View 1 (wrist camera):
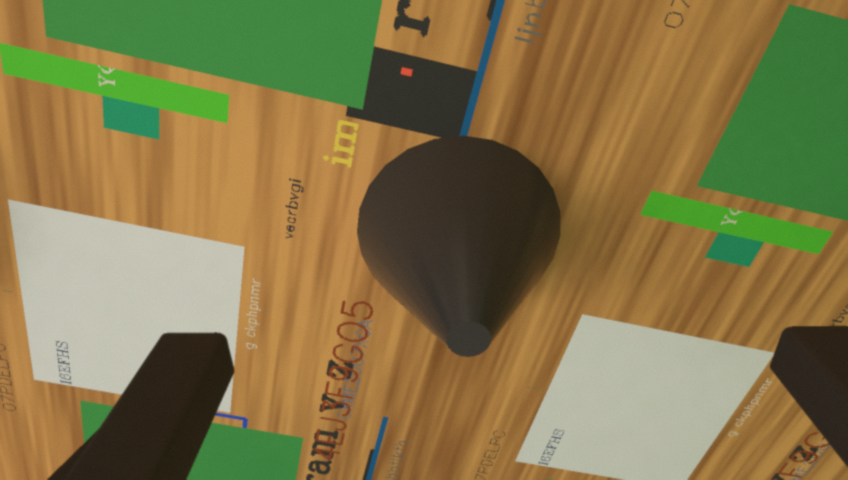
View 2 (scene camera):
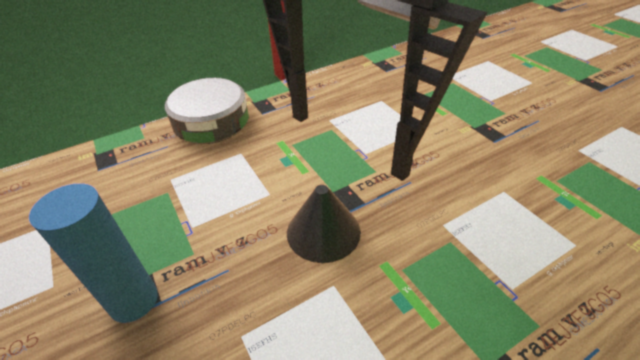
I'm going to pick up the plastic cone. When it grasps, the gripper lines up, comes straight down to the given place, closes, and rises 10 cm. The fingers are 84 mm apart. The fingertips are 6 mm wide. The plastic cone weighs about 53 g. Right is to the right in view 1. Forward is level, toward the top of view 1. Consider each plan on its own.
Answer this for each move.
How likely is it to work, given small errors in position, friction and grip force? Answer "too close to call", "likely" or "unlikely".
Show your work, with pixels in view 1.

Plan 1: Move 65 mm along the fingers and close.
Open fingertips: [310, 187] and [636, 182]
Their height above the table: 16 mm
Way in: clear.
The fingers overlap it by 5 mm from their tips.
They only catch its edge, so the first finger pushes it aside.
Answer: unlikely

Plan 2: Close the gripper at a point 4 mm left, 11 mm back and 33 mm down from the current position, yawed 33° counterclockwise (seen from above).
Open fingertips: [312, 372] and [645, 193]
Their height above the table: 48 mm
Way in: clear.
Between the pads: nothing. They close 2 mm to the side of it.
Answer: unlikely
